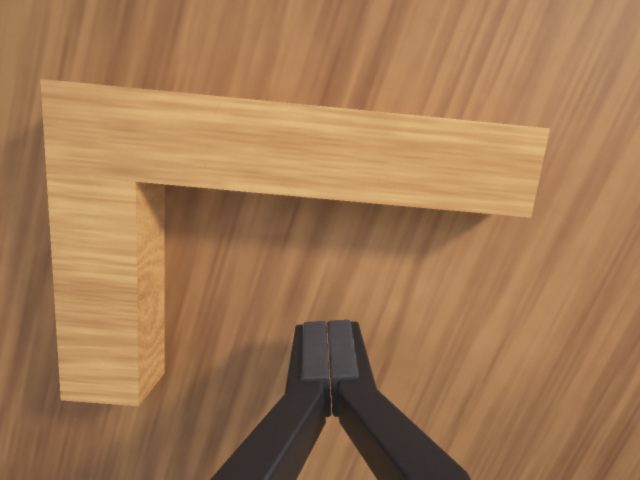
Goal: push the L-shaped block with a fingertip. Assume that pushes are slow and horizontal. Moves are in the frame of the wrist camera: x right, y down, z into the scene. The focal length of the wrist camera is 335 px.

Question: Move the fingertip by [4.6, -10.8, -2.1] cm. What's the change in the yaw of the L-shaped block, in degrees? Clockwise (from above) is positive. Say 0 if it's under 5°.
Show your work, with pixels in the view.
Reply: The push goes from [327, 339] to [479, 7].
In the view, it goes mostly up.
The center of mass is at [231, 201].
The push's line passes right of the center of mass.
Pushing up, right of the center of mass, turns it counterclockwise.
Answer: -34
